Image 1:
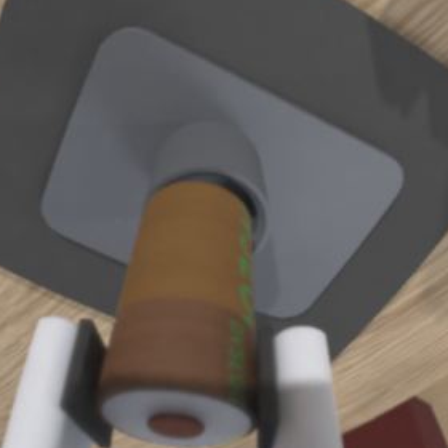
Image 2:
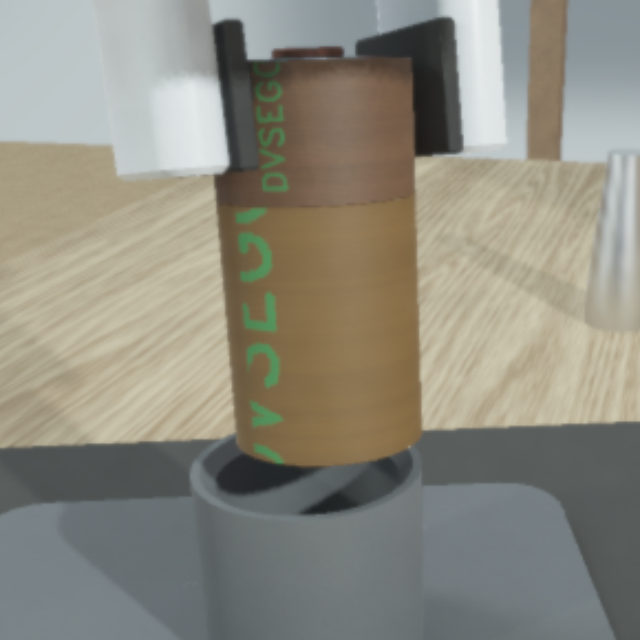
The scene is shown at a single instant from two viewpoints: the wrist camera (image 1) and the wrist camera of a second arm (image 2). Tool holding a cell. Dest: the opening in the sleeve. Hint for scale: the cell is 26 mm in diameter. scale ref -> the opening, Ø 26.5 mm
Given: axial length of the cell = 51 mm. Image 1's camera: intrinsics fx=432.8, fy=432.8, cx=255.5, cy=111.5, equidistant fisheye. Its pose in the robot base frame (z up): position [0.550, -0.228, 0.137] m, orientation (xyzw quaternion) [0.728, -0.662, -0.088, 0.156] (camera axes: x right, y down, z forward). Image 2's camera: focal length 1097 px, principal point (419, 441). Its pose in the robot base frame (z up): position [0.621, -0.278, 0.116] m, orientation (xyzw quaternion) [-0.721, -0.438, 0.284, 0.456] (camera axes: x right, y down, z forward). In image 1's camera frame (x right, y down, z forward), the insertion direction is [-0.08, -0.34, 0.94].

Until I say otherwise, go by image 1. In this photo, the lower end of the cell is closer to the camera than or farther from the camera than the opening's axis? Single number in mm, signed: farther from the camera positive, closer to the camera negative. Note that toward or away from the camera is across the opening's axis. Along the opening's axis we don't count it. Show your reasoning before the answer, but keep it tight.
Image 1: tip at (196, 224), opening at (206, 224)
Image 2: tip at (330, 436), opening at (306, 464)
Let g be the gap along the axis, d the offset away from image 1's camera, and s the offset to the right in image 1
s ≈ -2.4 mm
In image 1 it looks 0.1 mm out along the axis: 0.57 g + 0.82 d + 0.02 s = 0.1
In image 2 it looks 3.7 mm out along the axis: 0.9 g + 0.41 d - 0.15 s = 3.7
Solving: g = 5.3 mm, d = -3.5 mm
Answer: -3.5
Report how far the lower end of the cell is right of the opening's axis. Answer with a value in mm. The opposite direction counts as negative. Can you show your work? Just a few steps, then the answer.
Tip at (196, 224), opening at (206, 224)
Gap along the axis ≈ 5.3 mm
Pushed straight in, it lands at (197, 212)
Its miss has a component of 9.5 px left
Scale that way ≈ 3.99 px/mm
Offset = 9.5 / 3.99 = 2.4 mm
Answer: -2.4
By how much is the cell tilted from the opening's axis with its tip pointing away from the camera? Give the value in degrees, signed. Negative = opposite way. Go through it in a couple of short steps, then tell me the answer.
Tip at (196, 224)
50 mm back along its center line: (175, 423)
If it were straight, that would be at (186, 409)
The difference has a component of 15.6 px farther from the camera
At about 2.99 px/mm, that's 15.6 / 2.99 = 5.2 mm
Its tail end leans asin(5.2 / 50) = 6° that way, so its tip points closer to the camera
Answer: -6
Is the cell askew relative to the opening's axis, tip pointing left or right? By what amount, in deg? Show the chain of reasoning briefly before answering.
Tip at (196, 224)
50 mm back along its center line: (175, 423)
If it were straight, that would be at (186, 409)
The difference has a component of 11.5 px left
At about 6.56 px/mm, that's 11.5 / 6.56 = 1.8 mm
Its tail end leans asin(1.8 / 50) = 2° that way, so its tip points right
Answer: 2 degrees right
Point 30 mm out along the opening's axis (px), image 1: (203, 310)
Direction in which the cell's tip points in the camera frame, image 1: [-0.03, -0.44, 0.90]
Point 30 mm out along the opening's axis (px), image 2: (294, 261)
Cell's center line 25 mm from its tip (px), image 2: (319, 258)
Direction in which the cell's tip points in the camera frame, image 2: [0.03, 0.95, 0.32]
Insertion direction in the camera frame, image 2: [0.01, 0.91, 0.42]
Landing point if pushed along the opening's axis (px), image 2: (331, 470)
